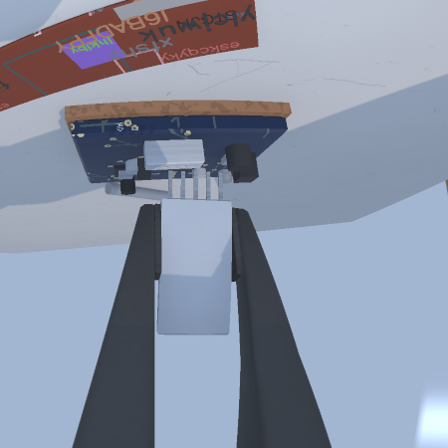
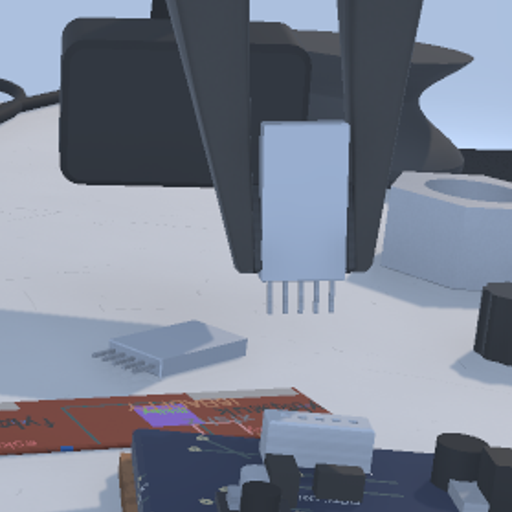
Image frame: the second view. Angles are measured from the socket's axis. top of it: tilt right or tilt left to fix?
right
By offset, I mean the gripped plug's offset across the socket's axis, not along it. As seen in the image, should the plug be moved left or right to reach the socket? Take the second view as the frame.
Right
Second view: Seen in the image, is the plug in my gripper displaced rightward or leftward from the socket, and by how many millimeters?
Leftward, 5.0 mm
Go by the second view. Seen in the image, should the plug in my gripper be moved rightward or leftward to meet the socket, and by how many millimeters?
Rightward, 5.0 mm
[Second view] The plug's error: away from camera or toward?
Away from the camera.
